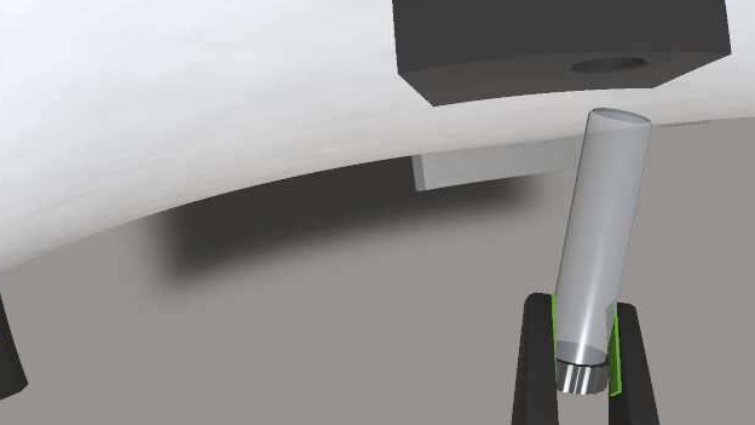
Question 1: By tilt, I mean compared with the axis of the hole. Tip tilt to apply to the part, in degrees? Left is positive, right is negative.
+15.2°
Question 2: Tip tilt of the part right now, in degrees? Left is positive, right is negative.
-15.2°
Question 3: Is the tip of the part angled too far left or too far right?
Too far right
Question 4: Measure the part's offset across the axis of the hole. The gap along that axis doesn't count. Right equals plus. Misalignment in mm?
1.7 mm
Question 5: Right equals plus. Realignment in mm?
-1.7 mm
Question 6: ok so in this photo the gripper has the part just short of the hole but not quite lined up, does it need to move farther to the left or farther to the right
farther to the left
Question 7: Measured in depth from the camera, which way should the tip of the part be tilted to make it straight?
Toward the camera
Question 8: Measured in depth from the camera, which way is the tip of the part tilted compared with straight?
Away from the camera
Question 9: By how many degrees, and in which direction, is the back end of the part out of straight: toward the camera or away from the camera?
6.3°, toward the camera
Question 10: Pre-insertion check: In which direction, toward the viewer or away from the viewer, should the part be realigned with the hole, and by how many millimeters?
Toward the viewer, 3.7 mm
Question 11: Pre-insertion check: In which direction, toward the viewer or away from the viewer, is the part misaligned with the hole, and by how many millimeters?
Away from the viewer, 3.7 mm
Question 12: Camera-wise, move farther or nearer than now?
Nearer
